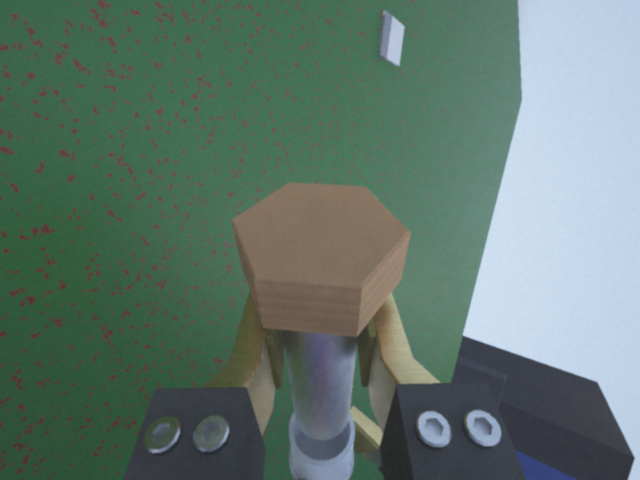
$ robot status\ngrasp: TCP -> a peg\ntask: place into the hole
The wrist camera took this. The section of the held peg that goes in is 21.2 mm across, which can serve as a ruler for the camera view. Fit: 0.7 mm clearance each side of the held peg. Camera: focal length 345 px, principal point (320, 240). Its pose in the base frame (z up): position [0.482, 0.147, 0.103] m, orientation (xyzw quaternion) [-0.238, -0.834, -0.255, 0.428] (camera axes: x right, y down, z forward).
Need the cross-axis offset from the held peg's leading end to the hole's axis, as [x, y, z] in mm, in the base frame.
[2.6, 0.0, 1.6]
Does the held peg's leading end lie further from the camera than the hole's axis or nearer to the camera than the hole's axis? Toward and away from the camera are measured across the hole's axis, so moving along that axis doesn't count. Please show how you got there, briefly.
Tip at (322, 410), hole at (321, 428)
Gap along the axis ≈ 9.0 mm
Pushed straight in, it lands at (321, 420)
Its miss has a component of 8.0 px further from the camera
Scale that way ≈ 2.65 px/mm
Offset = 8.0 / 2.65 = 3.0 mm
Answer: further
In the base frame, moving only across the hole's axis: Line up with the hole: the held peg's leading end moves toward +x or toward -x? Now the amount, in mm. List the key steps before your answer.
Move to the right ≈ 0.0 mm, along [-0.51, 0.18, 0.84]
Move further from the camera ≈ -3.0 mm, along [-0.86, 0.00, -0.52]
x: 0.0 × -0.51 + -3.0 × -0.86 = 2.6 mm
Answer: 2.6 mm +x
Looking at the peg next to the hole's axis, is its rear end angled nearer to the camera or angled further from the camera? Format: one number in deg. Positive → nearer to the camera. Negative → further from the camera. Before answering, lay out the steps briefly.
Tip at (322, 410)
50 mm back along its center line: (320, 334)
If it were straight, that would be at (322, 332)
The difference has a component of 1.7 px nearer to the camera
At about 2.93 px/mm, that's 1.7 / 2.93 = 0.6 mm
Its rear end leans asin(0.6 / 50) = 1° that way, so its tip points further from the camera
Answer: +1
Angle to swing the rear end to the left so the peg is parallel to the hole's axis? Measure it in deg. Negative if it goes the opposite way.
-1
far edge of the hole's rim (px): (322, 399)
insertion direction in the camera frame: [0.00, 0.77, 0.64]
